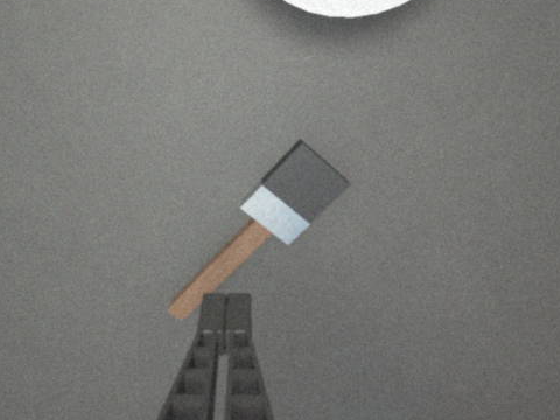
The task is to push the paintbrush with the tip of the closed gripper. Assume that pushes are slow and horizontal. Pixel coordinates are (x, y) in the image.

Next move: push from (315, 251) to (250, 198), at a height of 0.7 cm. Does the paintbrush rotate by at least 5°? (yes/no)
yes
